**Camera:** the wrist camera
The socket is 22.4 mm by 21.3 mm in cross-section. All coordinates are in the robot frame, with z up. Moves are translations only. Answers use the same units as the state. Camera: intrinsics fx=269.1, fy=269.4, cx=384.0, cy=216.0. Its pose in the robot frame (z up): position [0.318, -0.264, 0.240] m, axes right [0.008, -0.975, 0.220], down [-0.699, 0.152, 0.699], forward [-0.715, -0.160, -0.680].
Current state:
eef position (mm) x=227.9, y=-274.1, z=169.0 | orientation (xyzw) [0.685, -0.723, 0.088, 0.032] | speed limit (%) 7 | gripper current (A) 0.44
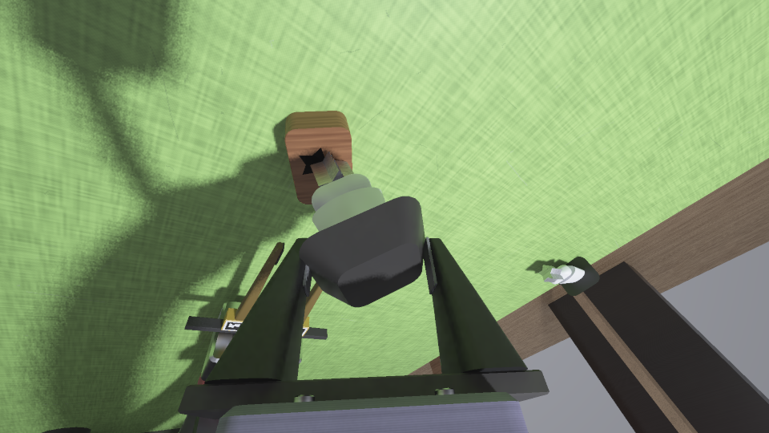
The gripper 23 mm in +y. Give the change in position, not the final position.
x=0.0, y=23.0, z=0.0
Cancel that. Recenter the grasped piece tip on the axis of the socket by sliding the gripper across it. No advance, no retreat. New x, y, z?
x=228.8, y=-267.4, z=169.0
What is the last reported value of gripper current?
0.44 A
